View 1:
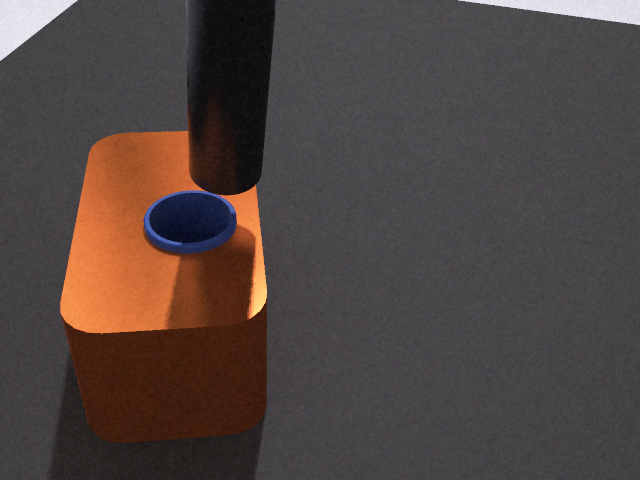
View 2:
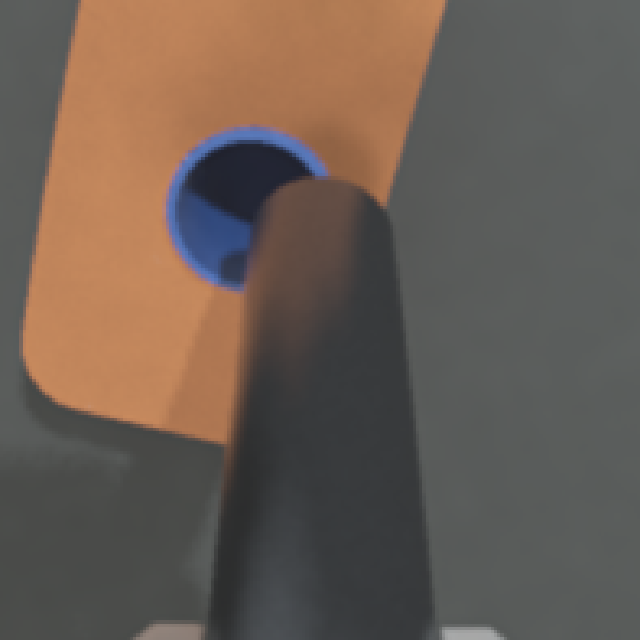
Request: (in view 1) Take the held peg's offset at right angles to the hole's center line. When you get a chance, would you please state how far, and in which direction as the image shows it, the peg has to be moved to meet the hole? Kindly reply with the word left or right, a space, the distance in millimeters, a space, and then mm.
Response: left 11.4 mm
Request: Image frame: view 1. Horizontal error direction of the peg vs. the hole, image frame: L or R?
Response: R
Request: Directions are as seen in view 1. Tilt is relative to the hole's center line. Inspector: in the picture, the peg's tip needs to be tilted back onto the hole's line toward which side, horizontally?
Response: Right
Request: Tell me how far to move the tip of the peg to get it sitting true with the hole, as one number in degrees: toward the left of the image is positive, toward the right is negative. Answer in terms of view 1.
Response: -2.8°
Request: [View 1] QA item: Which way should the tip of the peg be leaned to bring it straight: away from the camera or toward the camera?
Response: The tip should be leaned 10.5° toward the camera.
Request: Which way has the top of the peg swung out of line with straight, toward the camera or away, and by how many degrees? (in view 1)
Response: Toward the camera, 10.5°
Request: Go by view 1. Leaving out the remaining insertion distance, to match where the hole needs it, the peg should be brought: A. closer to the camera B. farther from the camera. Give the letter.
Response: A
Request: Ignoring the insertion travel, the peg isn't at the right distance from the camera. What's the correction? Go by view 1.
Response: Bring it closer to the camera.
